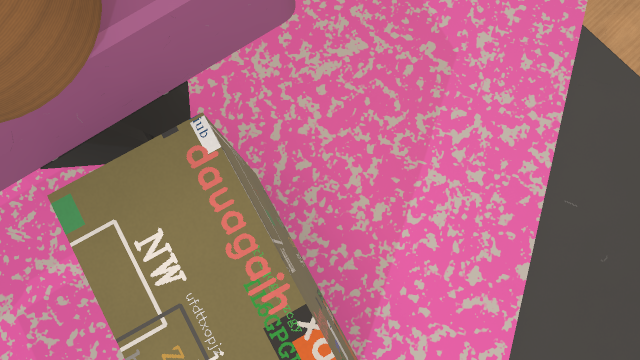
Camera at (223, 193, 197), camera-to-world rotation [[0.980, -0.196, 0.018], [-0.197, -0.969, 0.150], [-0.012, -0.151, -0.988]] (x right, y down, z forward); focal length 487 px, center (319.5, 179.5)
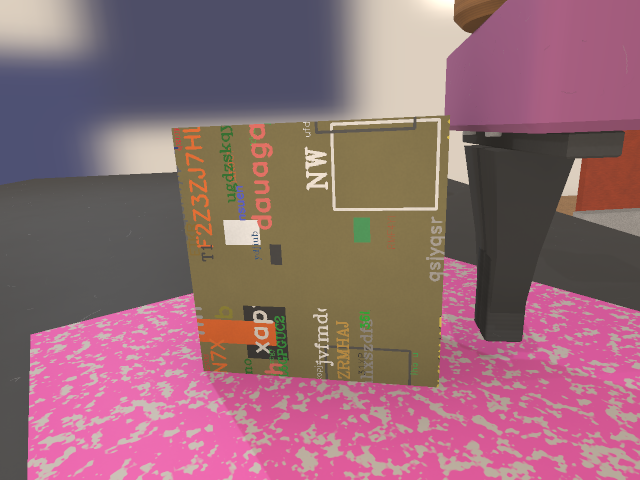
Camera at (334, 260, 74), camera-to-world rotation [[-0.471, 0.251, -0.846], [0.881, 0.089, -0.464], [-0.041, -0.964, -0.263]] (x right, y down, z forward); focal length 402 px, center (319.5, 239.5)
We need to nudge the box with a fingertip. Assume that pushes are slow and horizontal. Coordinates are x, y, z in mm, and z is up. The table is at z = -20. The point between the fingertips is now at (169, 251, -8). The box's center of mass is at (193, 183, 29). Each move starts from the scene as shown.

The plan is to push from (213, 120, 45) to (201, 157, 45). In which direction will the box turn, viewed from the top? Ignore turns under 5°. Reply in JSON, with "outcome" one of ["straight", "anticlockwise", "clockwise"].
{"outcome": "straight"}

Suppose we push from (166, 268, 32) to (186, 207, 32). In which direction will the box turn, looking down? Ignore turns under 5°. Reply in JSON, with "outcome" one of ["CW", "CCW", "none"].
{"outcome": "none"}

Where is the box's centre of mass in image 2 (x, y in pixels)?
(319, 244)

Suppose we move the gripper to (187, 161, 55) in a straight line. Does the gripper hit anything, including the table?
Yes.

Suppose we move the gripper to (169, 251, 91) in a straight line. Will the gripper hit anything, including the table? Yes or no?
No
